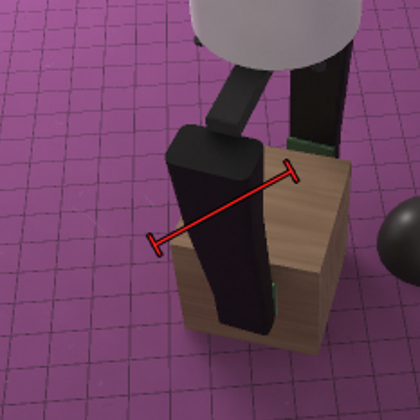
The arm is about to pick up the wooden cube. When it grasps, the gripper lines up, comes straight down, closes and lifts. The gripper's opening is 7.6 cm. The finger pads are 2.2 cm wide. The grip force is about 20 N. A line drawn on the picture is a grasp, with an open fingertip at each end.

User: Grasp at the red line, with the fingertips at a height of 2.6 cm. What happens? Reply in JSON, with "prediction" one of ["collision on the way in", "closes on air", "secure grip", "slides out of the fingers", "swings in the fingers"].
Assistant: {"prediction": "slides out of the fingers"}
